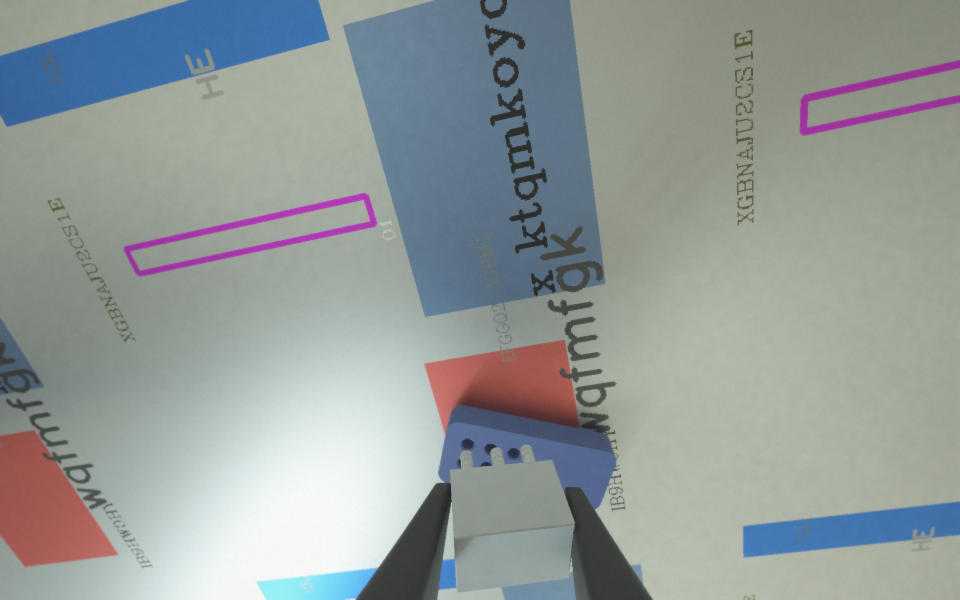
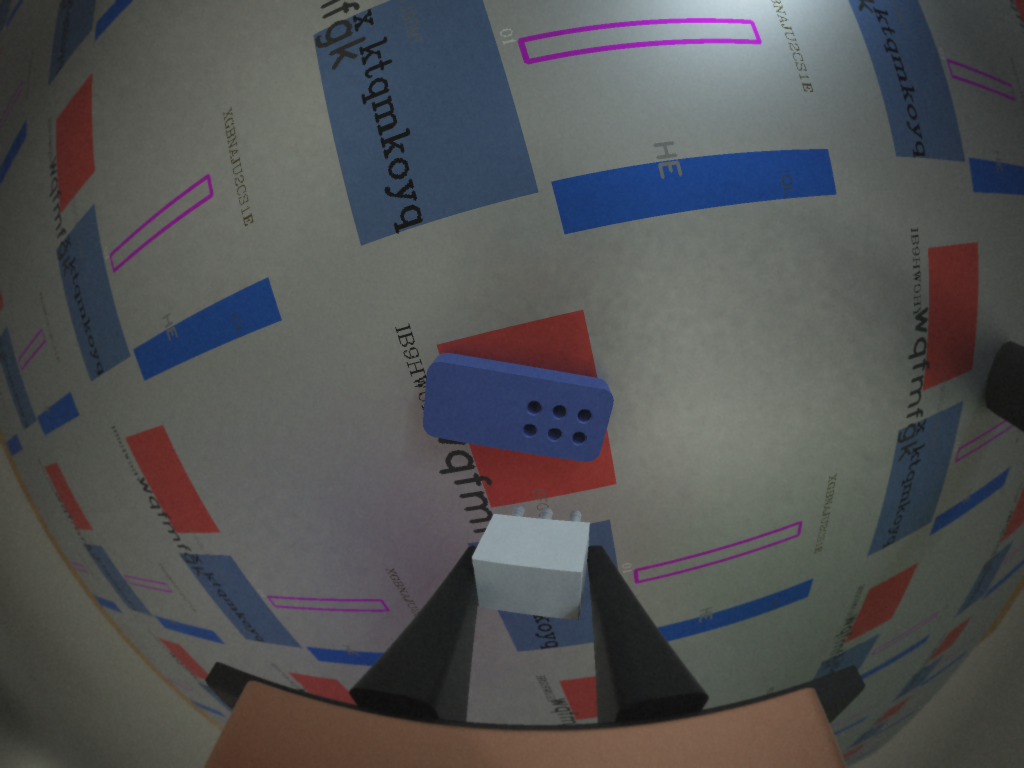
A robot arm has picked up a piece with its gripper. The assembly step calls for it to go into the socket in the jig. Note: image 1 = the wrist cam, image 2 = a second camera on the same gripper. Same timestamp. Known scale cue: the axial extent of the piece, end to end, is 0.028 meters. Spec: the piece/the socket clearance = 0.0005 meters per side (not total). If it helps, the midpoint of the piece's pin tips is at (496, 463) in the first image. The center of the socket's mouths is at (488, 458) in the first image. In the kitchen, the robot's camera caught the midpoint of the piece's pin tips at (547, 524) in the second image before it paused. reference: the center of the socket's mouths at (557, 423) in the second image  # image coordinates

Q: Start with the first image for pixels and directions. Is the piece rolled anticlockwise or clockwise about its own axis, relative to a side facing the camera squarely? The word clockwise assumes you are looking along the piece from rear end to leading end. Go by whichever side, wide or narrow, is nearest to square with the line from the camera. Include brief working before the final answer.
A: Across its leading end, its midline runs from (462, 467) to (529, 460)
Square to the camera, that would run from (463, 470) to (529, 456)
So it's rolled about 9° clockwise
Answer: Clockwise
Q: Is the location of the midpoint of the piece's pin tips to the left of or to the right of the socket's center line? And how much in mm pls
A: 2.5 mm right
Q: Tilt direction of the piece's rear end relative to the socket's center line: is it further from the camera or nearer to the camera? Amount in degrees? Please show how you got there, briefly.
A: Leading end at (496, 463)
20 mm back along its center line: (508, 528)
If it were straight, that would be at (493, 525)
The difference has a component of 3.2 px further from the camera
At about 3.36 px/mm, that's 3.2 / 3.36 = 1.0 mm
Its rear end leans asin(1.0 / 20) = 3° that way, so its leading end points nearer to the camera
Answer: 3° further
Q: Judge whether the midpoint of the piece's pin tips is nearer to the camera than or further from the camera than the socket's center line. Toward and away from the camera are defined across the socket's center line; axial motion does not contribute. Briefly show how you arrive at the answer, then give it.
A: The first image: leading end at (496, 463), socket at (488, 458)
The second image: leading end at (547, 524), socket at (557, 423)
Let g be the gap along the axis, d the offset away from the first image's camera, and s the offset to the right in the first image
s ≈ 2.5 mm
In the first image it looks 1.1 mm out along the axis: 0.64 g + 0.77 d - 0.01 s = 1.1
In the second image it looks 28.4 mm out along the axis: 0.44 g - 0.89 d - 0.11 s = 28.4
Solving: g = 25.4 mm, d = -19.7 mm
Answer: Nearer
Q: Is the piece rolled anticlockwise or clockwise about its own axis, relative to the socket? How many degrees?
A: 12° anticlockwise
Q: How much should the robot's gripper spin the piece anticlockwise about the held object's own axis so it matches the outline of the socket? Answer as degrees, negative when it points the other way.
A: -12
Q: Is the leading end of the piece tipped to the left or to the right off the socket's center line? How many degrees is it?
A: 10° left
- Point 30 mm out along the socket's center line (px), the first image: (482, 532)
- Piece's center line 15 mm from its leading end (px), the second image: (537, 557)
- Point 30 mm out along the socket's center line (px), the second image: (560, 475)
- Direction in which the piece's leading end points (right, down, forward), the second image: [0.23, -0.29, 0.93]
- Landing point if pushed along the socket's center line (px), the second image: (546, 476)
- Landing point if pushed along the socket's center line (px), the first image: (499, 410)
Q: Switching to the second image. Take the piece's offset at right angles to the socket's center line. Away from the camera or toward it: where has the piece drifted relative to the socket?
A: Away from it
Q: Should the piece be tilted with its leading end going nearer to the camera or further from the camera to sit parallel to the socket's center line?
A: Nearer
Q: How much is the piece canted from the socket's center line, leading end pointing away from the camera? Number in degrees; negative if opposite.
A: 4
